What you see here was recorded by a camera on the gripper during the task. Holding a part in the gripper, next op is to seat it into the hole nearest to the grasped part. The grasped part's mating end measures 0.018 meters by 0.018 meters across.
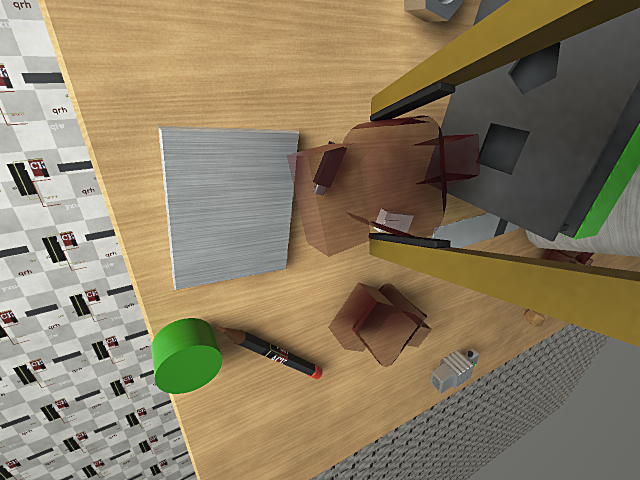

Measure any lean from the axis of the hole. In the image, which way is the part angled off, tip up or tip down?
Tip up
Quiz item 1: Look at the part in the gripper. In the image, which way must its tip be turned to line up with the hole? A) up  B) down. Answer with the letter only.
B
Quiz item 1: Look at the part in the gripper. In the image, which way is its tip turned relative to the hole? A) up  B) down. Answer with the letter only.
A
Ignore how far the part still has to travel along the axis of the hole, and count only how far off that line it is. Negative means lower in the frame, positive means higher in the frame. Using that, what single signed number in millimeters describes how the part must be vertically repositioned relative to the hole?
+3.9 mm
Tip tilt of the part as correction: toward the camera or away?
As correction, the tip should be tilted 4° away from the camera.
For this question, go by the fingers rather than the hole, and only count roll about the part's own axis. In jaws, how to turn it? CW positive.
-10°
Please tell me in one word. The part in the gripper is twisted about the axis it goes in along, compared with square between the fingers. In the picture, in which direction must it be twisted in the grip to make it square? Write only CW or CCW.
CCW
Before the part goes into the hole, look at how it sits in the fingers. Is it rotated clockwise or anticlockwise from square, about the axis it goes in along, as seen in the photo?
It's rotated clockwise from square.
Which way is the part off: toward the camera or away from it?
Away from the camera, 1.1 mm.
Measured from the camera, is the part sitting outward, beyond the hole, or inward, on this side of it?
Outward
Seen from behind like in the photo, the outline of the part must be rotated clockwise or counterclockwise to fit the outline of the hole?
clockwise
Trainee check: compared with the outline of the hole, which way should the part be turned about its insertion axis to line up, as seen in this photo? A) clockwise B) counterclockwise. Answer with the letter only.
A
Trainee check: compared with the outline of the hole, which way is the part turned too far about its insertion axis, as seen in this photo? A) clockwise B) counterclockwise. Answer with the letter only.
B
